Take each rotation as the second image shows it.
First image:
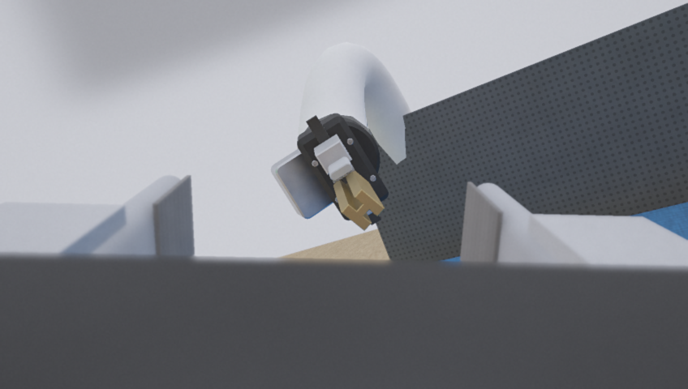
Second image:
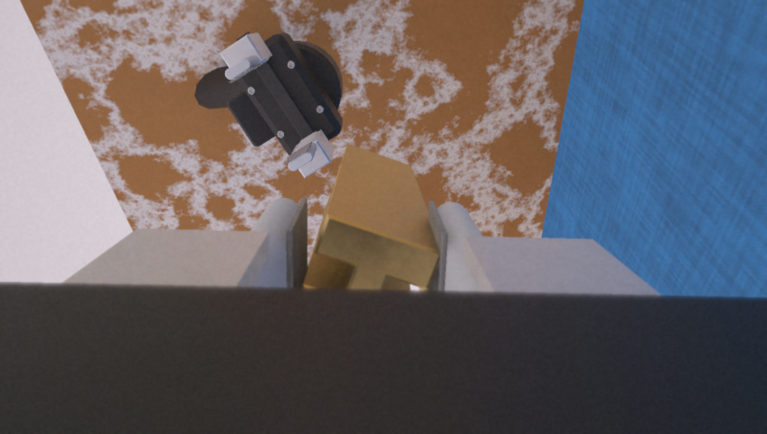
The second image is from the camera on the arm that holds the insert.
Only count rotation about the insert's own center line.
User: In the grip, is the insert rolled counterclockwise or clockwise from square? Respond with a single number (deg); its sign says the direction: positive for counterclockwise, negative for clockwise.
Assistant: -17.7
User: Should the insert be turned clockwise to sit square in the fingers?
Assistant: no
